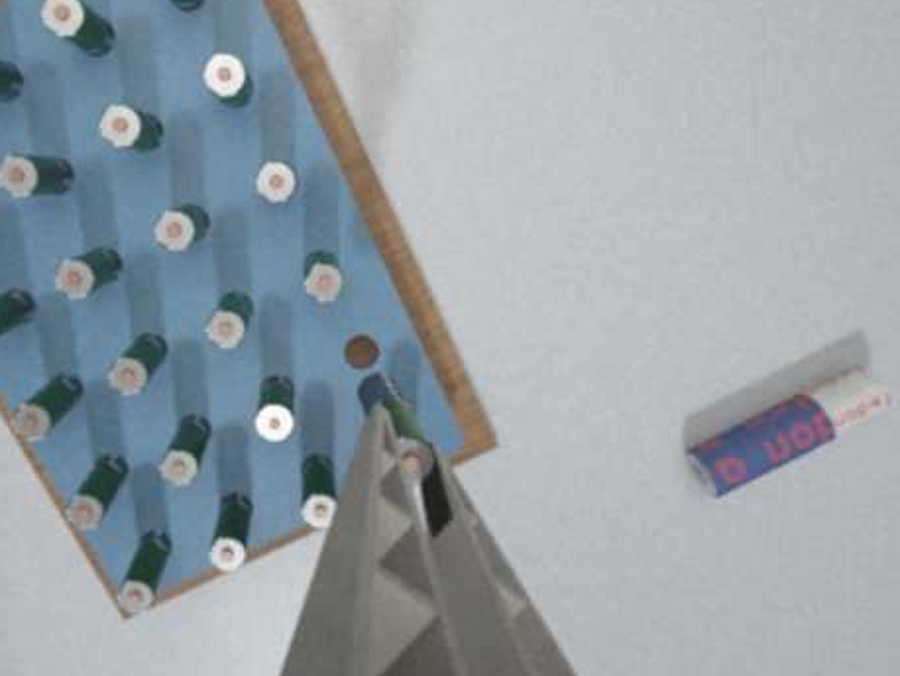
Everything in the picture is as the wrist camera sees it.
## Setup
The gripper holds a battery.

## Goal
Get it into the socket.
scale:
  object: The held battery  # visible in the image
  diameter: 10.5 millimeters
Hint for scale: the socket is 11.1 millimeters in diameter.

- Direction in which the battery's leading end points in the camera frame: [-0.10, -0.22, 0.97]
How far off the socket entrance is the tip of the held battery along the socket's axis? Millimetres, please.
Hard to tell from nearly end-on: roughly 30 to 55 mm. A look from the side would help.
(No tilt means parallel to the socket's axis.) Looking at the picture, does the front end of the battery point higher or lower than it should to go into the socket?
higher
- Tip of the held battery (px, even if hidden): (377, 391)
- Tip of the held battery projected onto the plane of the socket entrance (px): (363, 353)
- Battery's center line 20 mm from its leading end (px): (390, 419)
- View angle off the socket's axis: 14.5°
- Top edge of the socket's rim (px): (361, 334)
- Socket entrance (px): (361, 352)
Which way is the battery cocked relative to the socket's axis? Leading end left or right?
Left
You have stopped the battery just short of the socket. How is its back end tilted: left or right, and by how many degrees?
Right, 2.4°
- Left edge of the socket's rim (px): (343, 352)
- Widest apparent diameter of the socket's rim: 35 px
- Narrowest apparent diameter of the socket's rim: 34 px
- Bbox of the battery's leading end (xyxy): [358, 373, 396, 410]
